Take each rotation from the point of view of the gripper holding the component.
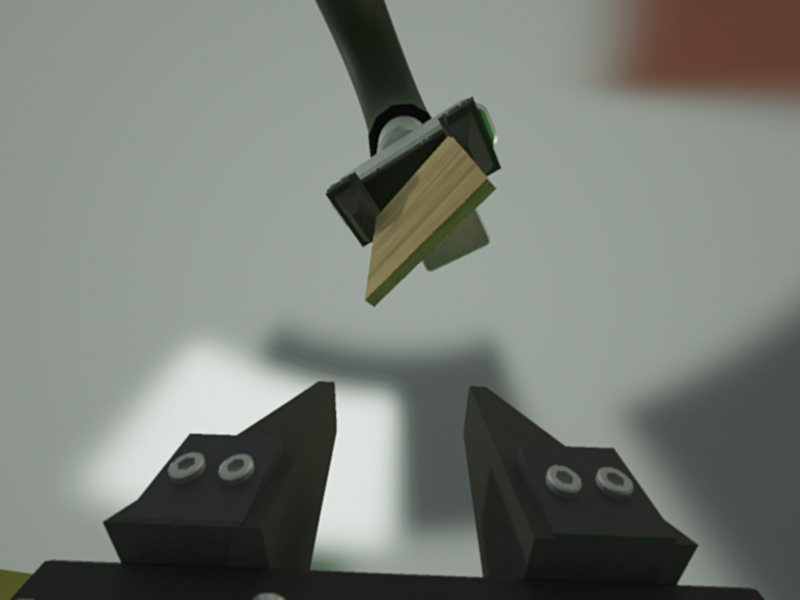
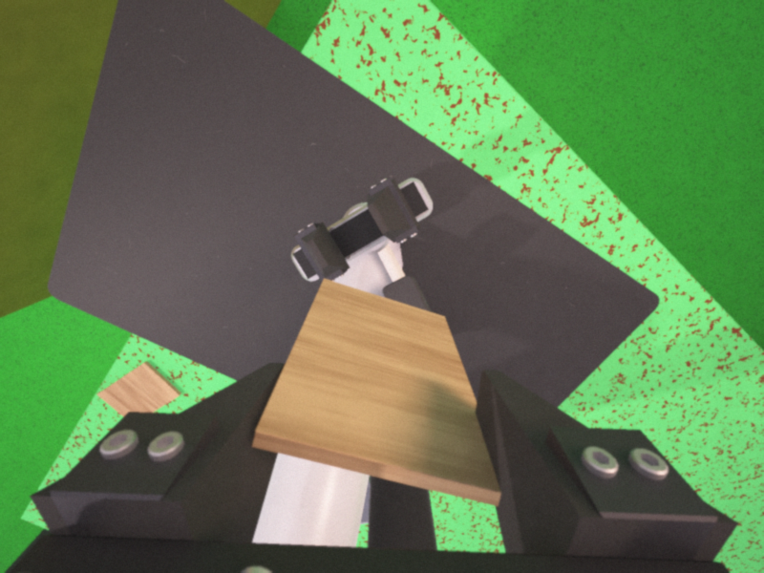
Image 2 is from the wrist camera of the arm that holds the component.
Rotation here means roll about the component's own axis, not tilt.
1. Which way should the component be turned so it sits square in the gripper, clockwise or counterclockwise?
counterclockwise
